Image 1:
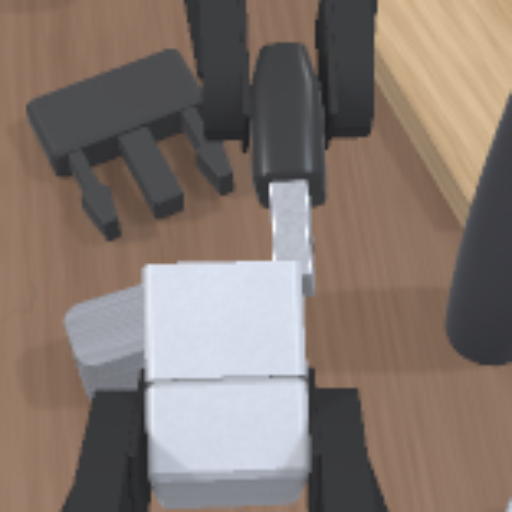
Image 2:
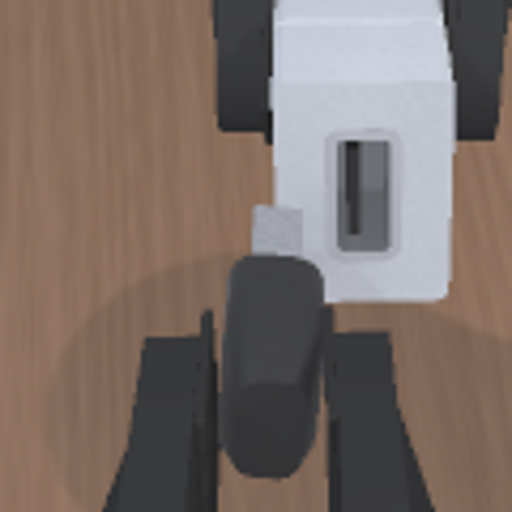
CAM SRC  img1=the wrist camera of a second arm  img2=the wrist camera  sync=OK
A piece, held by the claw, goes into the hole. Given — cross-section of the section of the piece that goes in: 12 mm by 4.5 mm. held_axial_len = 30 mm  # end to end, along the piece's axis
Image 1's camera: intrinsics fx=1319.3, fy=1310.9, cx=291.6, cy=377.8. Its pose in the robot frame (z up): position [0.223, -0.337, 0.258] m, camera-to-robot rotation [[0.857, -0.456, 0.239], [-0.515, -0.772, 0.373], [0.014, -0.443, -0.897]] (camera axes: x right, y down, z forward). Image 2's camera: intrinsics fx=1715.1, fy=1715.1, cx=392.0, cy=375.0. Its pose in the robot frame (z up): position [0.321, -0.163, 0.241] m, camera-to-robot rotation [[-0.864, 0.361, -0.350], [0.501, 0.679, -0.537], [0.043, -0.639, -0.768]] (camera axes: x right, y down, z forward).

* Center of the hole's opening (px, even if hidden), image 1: (222, 294)

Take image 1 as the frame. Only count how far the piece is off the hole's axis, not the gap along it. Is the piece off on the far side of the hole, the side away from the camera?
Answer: Yes

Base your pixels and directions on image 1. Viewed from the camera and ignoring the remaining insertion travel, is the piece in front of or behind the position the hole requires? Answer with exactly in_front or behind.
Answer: behind
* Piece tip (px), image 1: (295, 287)
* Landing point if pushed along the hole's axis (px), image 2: (273, 247)
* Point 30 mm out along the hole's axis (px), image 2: (374, 378)

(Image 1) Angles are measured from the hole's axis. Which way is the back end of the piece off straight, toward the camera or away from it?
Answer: Toward the camera, by 4°.

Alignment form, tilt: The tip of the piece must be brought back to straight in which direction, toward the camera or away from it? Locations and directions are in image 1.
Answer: The tip must be brought back 4° toward the camera.
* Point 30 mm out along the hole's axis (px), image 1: (214, 62)
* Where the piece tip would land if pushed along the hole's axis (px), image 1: (296, 304)
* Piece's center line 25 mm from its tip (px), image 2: (270, 398)
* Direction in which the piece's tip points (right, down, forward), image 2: [-0.05, -0.54, 0.84]
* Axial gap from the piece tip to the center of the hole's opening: 2.3 mm
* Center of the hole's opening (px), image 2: (363, 196)

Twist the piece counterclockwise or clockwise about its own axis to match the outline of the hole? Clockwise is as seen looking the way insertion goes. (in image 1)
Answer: Counterclockwise

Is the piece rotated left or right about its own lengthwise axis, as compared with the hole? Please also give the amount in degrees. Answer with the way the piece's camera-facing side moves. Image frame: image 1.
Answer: Left, 7°
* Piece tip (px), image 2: (272, 259)
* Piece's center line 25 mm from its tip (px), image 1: (286, 95)

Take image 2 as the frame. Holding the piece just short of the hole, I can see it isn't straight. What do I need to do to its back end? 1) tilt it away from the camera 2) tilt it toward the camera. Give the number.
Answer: 1

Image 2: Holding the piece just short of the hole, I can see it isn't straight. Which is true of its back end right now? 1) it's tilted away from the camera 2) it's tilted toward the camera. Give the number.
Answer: 2
